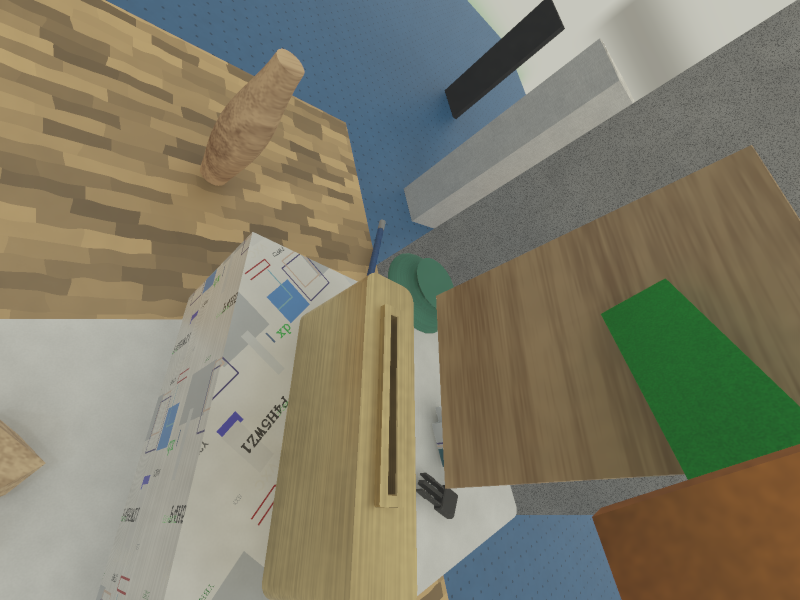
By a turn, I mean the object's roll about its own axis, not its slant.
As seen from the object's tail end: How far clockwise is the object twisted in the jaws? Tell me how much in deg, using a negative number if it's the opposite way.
-16
